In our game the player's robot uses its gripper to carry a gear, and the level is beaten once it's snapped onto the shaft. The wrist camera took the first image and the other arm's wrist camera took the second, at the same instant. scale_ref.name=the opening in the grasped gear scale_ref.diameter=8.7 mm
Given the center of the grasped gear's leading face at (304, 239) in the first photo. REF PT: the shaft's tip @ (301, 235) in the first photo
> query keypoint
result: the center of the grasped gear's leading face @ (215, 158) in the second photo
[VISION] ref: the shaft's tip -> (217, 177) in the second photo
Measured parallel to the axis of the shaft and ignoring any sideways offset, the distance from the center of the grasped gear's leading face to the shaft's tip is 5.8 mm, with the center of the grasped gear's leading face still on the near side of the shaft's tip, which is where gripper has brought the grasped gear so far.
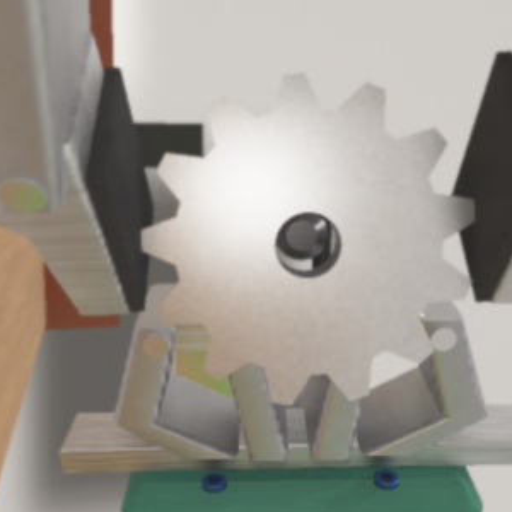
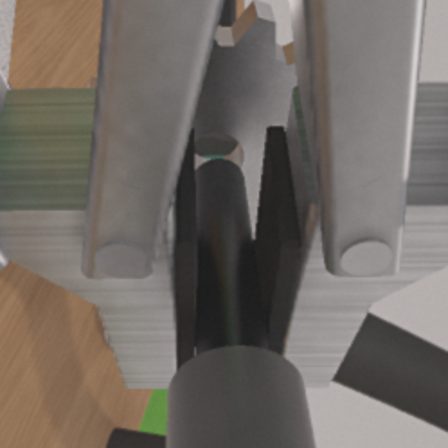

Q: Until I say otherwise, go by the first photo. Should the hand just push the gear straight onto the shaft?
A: Yes. It's lined up and straight, so push it straight on.

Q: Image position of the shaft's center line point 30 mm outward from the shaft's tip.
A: (318, 261)

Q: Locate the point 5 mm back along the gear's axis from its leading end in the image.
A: (306, 243)

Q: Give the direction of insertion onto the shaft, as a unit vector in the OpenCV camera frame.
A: [0.03, -0.14, 0.99]

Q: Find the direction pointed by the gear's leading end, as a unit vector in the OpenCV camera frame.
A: [0.03, -0.14, 0.99]

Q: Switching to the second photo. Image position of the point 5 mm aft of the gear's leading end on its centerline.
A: (214, 143)

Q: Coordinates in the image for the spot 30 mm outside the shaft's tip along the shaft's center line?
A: (210, 93)

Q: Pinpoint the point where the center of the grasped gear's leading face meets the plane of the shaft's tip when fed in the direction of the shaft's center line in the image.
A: (217, 177)

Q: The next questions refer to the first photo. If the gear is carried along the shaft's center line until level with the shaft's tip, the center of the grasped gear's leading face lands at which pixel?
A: (301, 235)

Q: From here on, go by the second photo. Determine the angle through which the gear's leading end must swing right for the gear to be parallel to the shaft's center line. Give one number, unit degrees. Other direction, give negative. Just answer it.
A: 0

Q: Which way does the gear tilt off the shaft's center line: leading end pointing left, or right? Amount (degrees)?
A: 0°
